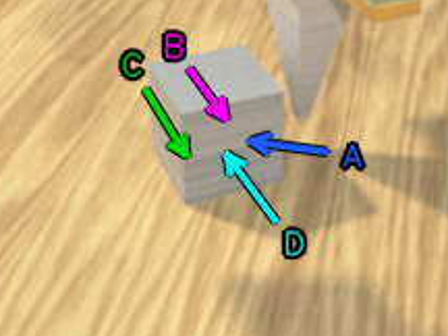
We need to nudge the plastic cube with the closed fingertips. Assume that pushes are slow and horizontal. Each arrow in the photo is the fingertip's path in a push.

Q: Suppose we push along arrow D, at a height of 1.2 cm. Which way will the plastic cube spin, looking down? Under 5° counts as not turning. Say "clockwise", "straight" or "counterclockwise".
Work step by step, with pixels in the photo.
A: The push goes from (275, 220) to (227, 155).
In the photo, it goes mostly up.
The center of mass is at (215, 121). Projected to the push's height, it's at (215, 139).
The push's line passes through the center of mass.
Pushing up, through the center of mass, slides it with almost no turn.
Answer: straight
